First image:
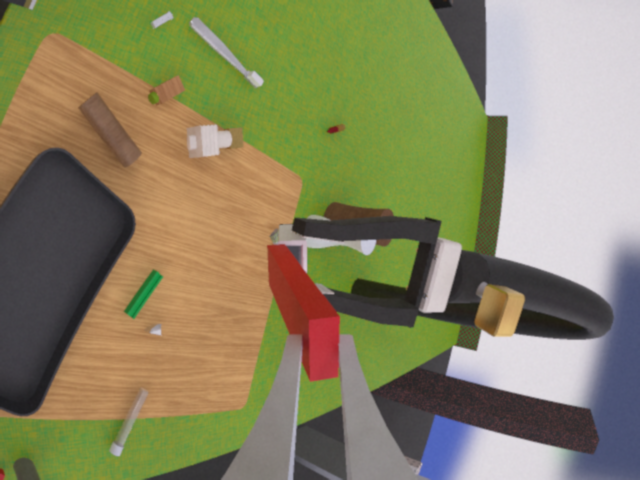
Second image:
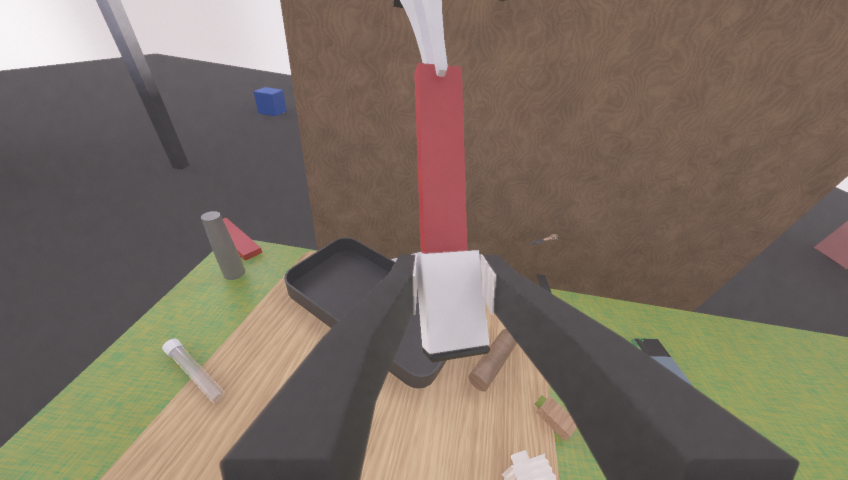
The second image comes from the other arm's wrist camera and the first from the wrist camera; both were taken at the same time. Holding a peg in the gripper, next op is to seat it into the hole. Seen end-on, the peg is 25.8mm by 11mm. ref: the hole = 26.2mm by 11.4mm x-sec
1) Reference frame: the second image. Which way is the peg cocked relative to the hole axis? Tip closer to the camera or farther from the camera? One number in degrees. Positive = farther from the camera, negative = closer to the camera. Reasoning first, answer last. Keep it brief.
Tip at [443, 251]
50 mm back along its center line: [441, 168]
If it were straight, that would be at [436, 172]
The difference has a component of 4.8 px closer to the camera
At about 0.6 px/mm, that's 4.8 / 0.6 = 8.0 mm
Its back end leans asin(8.0 / 50) = 9° that way, so its tip points farther from the camera
=> 9
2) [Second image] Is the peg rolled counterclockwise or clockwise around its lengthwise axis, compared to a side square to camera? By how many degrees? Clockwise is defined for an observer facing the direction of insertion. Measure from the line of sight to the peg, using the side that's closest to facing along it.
Counterclockwise, 17°
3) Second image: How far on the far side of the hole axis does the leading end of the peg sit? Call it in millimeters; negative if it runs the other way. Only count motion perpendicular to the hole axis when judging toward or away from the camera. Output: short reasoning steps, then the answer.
The second image: tip at [443, 251], hole at [446, 253]
The first image: tip at [276, 264], hole at [292, 265]
Let g be the gap along the axis, d the offset away from the second image's camera, and s the offset to the right in the second image
s ≈ -1.2 mm
In the second image it looks 1.2 mm out along the axis: 1.0 g - 0.07 d = 1.2
In the first image it looks -10.0 mm across the axis (right is positive): -0.94 d + 0.34 s = -10.0
Solving: g = 1.9 mm, d = 10.2 mm
=> 10.2
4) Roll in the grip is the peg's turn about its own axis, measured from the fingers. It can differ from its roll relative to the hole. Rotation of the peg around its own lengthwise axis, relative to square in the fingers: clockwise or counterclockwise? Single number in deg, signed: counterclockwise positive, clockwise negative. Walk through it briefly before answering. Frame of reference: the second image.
Across its tip, its midline runs from [422, 253] to [464, 250]
Square in the fingers, that would run from [422, 253] to [464, 250]
So it's rolled about 0°
=> 0
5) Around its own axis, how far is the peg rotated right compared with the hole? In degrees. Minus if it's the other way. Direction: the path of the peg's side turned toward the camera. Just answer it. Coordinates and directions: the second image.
0
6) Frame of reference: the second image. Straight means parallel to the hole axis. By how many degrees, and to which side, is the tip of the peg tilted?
4° to the left
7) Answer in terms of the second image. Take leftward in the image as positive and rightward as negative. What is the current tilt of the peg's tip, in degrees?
4°
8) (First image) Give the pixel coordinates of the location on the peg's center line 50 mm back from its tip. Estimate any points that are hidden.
[292, 293]
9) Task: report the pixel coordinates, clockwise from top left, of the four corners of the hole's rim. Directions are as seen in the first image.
[283, 246], [301, 245], [302, 284], [284, 285]
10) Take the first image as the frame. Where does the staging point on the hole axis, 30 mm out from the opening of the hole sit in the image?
[294, 282]
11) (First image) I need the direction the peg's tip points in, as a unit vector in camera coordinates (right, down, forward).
[-0.27, -0.22, 0.94]
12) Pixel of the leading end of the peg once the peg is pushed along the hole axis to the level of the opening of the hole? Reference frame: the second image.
[444, 255]
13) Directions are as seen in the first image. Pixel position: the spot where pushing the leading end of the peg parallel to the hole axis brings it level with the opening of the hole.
[276, 263]
